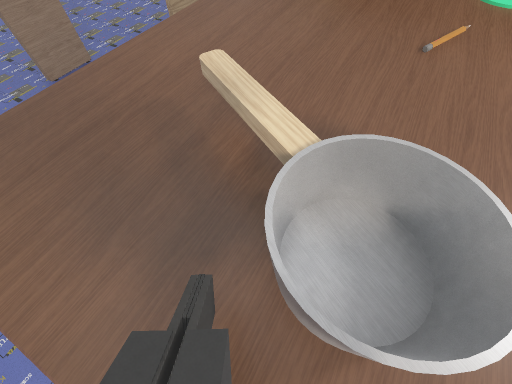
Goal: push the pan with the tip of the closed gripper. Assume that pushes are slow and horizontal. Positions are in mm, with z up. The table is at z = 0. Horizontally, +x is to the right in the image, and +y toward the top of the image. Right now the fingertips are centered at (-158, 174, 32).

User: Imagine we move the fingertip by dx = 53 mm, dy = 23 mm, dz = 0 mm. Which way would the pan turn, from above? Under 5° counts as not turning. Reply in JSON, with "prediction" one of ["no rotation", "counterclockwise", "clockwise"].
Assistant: {"prediction": "no rotation"}

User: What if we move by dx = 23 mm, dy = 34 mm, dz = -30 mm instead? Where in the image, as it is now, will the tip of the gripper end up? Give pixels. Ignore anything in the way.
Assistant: (253, 248)

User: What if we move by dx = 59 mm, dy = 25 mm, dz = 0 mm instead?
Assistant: (319, 242)
